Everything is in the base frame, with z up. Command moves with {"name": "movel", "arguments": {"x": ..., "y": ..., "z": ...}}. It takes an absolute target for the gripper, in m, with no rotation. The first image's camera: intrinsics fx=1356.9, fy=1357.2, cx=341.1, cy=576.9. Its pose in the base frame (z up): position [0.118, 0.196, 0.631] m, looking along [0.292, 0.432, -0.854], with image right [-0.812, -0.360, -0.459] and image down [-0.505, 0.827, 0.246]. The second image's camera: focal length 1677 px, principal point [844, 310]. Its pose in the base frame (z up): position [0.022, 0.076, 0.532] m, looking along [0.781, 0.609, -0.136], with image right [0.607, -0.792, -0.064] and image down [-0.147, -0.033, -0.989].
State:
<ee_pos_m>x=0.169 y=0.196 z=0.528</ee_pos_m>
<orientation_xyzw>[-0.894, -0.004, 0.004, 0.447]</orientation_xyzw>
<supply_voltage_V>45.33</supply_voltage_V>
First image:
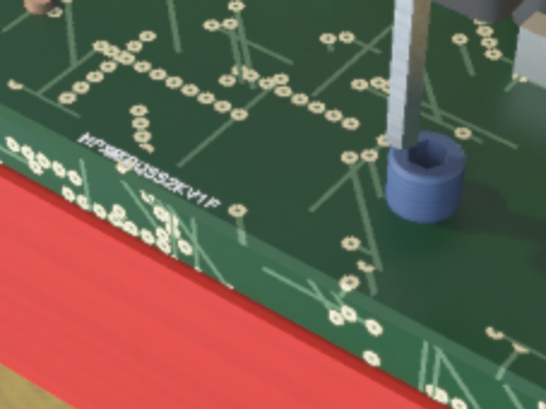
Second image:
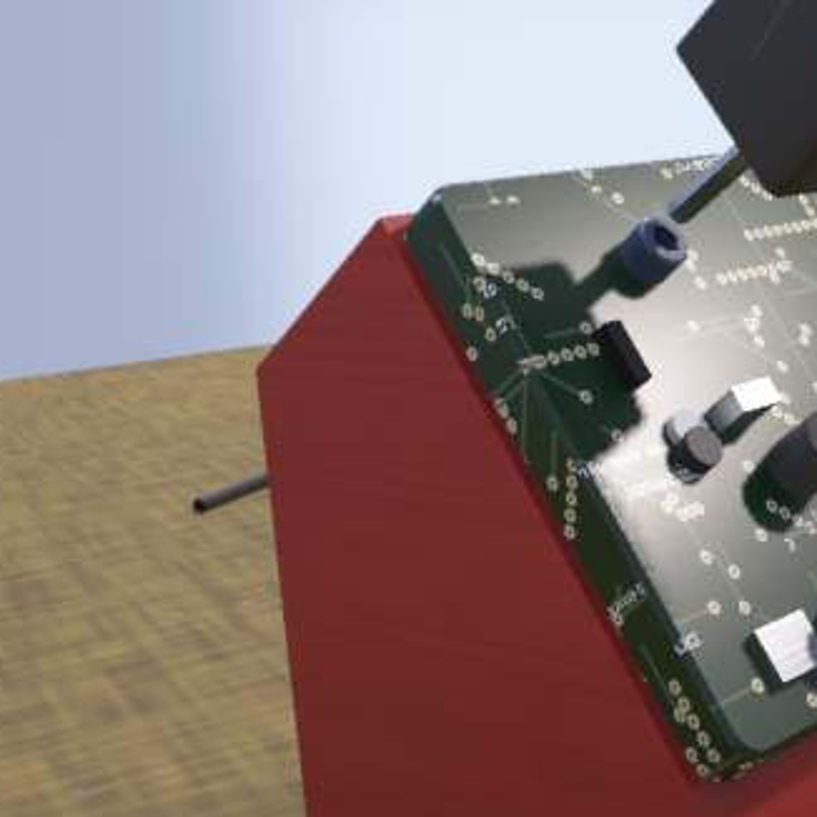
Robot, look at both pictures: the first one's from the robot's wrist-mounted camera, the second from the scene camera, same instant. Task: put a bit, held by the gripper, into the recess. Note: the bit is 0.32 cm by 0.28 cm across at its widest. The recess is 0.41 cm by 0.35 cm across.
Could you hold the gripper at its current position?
{"name": "movel", "arguments": {"x": 0.169, "y": 0.196, "z": 0.528}}

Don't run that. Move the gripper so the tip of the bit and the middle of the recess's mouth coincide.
{"name": "movel", "arguments": {"x": 0.167, "y": 0.196, "z": 0.525}}
